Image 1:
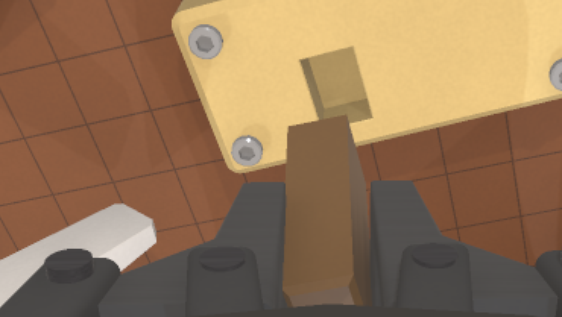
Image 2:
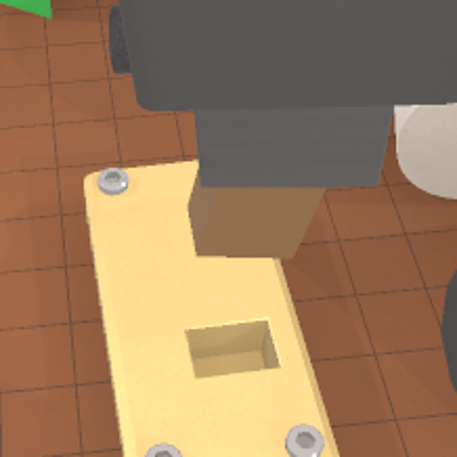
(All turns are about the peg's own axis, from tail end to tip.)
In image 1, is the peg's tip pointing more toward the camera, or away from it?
Away
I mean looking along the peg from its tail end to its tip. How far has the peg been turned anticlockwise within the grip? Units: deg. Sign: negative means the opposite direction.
13.1
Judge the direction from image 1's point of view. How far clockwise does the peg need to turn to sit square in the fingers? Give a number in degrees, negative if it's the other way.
13.1
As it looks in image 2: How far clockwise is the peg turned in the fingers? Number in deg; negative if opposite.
-13.1
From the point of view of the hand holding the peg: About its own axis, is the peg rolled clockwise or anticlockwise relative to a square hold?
Anticlockwise
